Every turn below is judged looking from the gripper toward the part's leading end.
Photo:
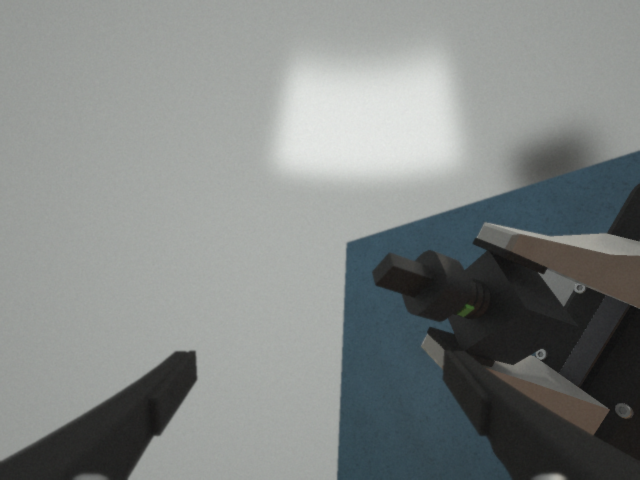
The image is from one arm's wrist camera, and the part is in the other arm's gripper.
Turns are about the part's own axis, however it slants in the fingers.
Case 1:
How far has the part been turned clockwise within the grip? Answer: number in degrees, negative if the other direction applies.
-27
